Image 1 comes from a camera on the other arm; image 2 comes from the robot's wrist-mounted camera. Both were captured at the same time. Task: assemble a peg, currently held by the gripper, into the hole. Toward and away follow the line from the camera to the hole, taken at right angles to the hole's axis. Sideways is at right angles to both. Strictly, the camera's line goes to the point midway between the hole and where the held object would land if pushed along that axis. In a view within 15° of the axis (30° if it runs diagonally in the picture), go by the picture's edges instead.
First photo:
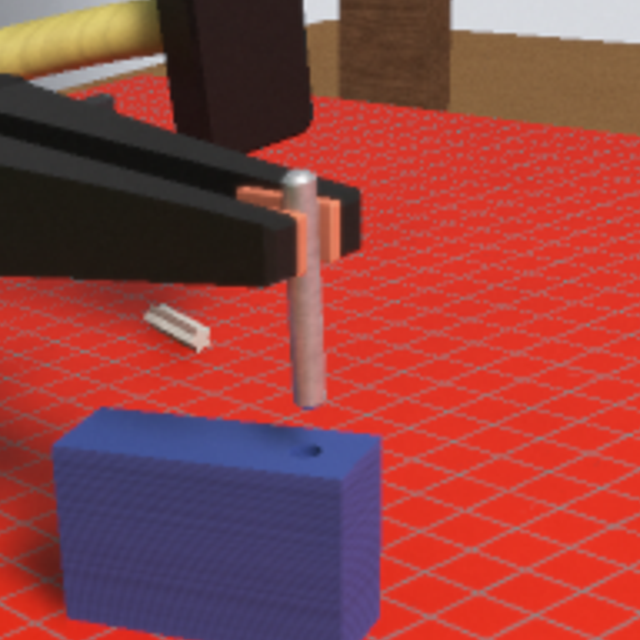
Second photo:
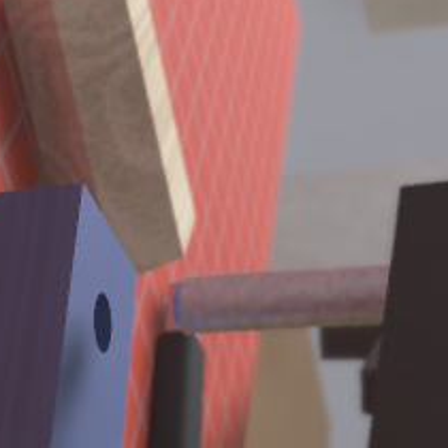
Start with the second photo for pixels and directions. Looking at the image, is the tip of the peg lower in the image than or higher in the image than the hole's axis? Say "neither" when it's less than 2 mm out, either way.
neither
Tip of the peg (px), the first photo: (309, 405)
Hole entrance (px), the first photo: (305, 451)
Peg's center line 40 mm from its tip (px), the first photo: (298, 185)
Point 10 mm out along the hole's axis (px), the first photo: (304, 399)
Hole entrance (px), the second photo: (102, 322)
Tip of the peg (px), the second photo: (176, 305)
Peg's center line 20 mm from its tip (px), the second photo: (362, 294)
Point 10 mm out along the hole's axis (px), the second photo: (192, 313)
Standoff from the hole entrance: 8.5 mm
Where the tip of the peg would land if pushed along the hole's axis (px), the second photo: (100, 313)
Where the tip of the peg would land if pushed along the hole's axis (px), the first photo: (310, 449)

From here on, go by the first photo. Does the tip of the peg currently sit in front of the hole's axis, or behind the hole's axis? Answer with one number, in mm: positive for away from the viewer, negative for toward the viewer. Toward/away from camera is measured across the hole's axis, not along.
+0.8

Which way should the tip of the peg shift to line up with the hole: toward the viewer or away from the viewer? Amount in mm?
Toward, 0.8 mm
